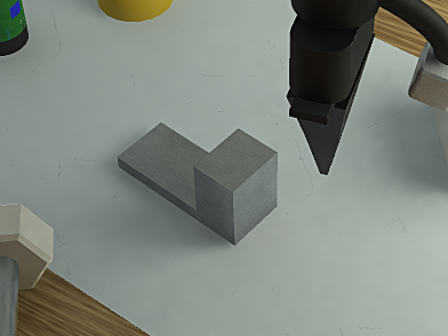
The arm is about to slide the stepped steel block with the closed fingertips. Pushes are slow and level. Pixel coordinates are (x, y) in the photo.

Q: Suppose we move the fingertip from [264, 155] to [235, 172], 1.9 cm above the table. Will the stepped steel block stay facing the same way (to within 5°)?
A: Yes.
